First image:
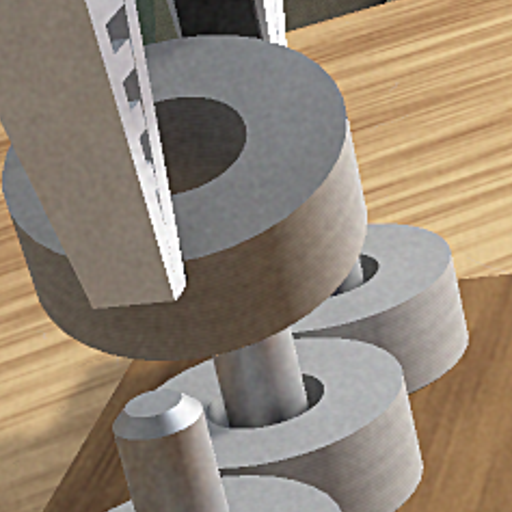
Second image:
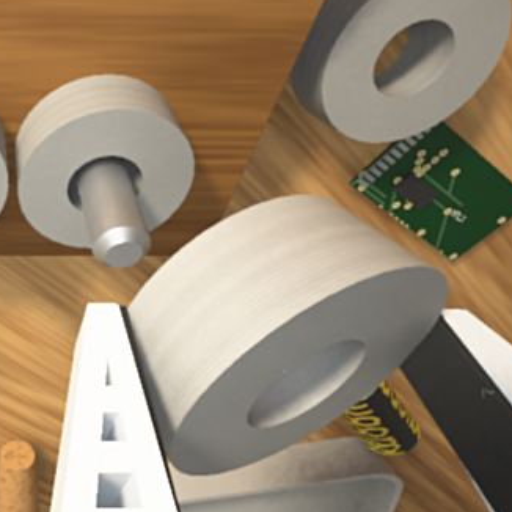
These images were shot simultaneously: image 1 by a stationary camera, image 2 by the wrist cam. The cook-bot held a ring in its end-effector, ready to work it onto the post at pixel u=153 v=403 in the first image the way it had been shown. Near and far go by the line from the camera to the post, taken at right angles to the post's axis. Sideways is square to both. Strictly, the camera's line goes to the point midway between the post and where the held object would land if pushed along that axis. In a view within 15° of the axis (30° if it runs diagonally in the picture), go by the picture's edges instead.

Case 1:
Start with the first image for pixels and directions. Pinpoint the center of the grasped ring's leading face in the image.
(197,242)
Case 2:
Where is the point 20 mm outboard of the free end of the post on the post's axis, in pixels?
(112,249)
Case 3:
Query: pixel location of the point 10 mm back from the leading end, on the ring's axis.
(179,173)
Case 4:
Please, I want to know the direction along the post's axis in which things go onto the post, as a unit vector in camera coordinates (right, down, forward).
[0.27, 0.88, 0.38]
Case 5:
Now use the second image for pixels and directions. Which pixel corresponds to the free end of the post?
(123,255)
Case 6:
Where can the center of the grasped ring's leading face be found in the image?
(227,307)
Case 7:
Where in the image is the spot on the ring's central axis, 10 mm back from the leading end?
(281,361)
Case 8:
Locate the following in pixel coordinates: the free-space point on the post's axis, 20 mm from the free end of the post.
(148,344)
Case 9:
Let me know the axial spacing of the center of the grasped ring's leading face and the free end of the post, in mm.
22.6 mm
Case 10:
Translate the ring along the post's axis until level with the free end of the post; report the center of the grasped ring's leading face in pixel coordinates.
(182,202)
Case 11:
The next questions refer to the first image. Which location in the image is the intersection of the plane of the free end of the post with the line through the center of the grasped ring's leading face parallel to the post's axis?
(242,423)
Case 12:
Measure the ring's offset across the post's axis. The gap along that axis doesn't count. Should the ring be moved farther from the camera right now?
Yes
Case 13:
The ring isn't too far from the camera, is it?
No, it isn't.
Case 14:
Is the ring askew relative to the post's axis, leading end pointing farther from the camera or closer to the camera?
Farther
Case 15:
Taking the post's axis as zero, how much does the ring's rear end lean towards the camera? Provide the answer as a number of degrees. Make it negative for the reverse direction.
20
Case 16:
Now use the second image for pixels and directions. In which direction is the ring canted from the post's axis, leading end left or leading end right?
Left
